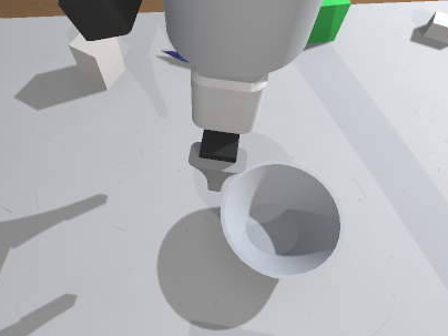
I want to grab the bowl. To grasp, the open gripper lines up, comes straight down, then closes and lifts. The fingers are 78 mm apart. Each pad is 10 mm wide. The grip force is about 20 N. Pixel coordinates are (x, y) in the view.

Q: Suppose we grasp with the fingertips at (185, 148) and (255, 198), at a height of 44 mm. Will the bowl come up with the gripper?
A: No.
